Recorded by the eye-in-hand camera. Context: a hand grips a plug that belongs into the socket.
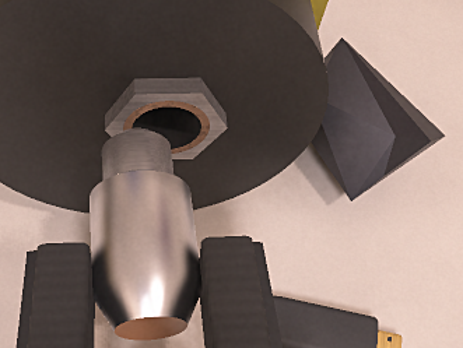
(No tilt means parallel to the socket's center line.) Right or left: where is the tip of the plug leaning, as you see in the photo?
left
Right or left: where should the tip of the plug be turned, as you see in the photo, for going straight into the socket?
right
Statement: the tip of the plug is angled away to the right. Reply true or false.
false
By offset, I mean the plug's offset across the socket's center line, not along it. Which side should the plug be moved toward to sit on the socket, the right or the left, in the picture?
right
